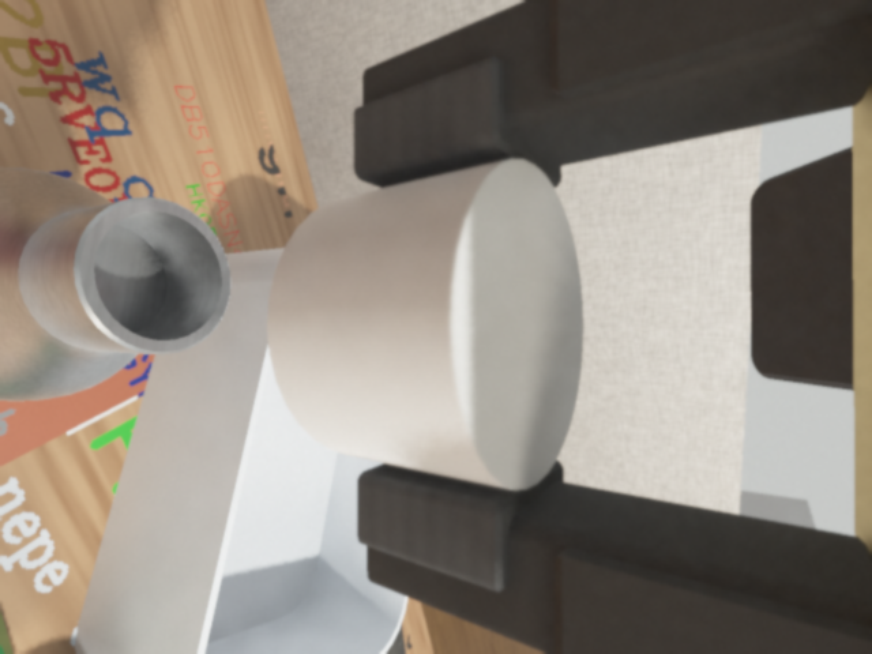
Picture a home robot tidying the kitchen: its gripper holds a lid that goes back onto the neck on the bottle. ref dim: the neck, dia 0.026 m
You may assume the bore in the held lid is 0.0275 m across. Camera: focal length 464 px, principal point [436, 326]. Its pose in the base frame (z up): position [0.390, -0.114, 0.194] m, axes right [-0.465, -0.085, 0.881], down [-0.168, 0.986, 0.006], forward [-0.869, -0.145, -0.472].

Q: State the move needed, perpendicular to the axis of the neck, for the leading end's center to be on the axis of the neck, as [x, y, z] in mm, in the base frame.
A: [1.6, -7.8, 0.0]

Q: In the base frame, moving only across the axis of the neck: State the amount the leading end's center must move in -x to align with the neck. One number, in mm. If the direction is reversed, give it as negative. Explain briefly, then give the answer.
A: Move down in the image ≈ -8.0 mm, along [-0.25, 0.97, 0.00]
Move away from the camera ≈ 0.4 mm, along [-0.97, -0.25, 0.00]
x: -8.0 × -0.25 + 0.4 × -0.97 = 1.6 mm
Answer: -1.6

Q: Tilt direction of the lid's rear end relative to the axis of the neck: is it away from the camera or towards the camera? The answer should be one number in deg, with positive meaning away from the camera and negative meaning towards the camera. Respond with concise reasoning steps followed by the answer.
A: If it were straight, the lid would be seen about 54° from end-on
It's seen about 48° from end-on
Its rear end leans 54 - 48 = 6° towards the camera, so its leading end points away from the camera
Answer: -6

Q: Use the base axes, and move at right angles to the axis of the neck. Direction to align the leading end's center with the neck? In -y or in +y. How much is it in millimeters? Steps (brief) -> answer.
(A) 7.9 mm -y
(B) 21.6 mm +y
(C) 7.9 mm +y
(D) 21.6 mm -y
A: Move down in the image ≈ -8.0 mm, along [-0.25, 0.97, 0.00]
Move away from the camera ≈ 0.4 mm, along [-0.97, -0.25, 0.00]
y: -8.0 × 0.97 + 0.4 × -0.25 = -7.9 mm
Answer: A

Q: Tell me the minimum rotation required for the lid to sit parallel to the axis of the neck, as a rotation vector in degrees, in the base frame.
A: [0, -6, 0]

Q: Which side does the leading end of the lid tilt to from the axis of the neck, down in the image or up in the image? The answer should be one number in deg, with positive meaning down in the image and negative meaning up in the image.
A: 1

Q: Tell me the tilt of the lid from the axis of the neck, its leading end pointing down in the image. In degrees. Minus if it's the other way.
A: 1
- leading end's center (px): [374, 325]
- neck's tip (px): [165, 276]
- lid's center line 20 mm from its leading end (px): [524, 324]
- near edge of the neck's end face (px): [80, 275]
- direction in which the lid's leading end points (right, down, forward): [-0.83, 0.01, 0.56]
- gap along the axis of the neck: 42.3 mm
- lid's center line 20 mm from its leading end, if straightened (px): [531, 326]
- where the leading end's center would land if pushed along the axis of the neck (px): [167, 324]
